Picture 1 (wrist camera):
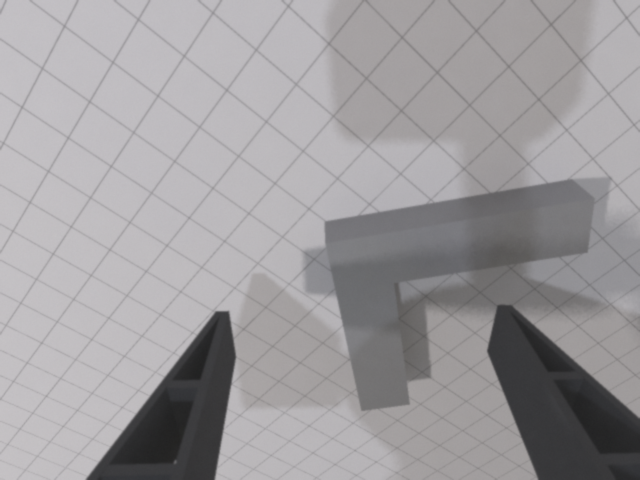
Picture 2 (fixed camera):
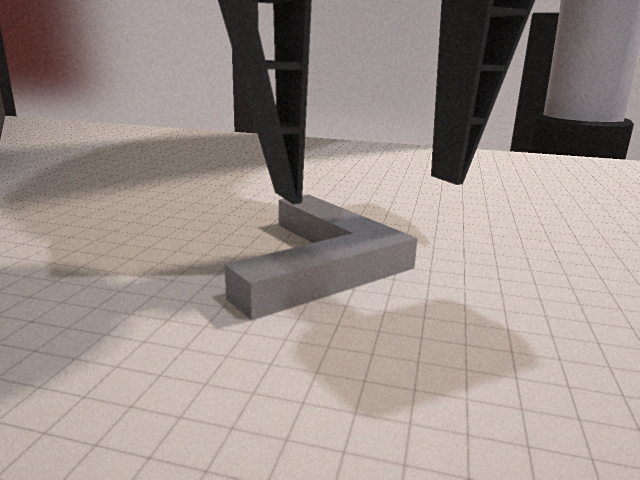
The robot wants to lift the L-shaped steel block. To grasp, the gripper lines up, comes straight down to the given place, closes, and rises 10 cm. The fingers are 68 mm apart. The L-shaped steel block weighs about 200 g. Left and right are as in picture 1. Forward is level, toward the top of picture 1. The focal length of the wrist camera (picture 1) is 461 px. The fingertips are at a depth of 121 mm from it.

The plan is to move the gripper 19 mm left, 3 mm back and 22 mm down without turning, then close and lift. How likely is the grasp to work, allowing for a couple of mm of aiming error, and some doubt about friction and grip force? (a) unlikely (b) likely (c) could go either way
a

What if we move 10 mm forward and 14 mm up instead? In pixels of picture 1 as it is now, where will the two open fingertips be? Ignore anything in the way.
(219, 344) and (521, 337)

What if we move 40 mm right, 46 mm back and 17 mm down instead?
(367, 399) and (563, 394)
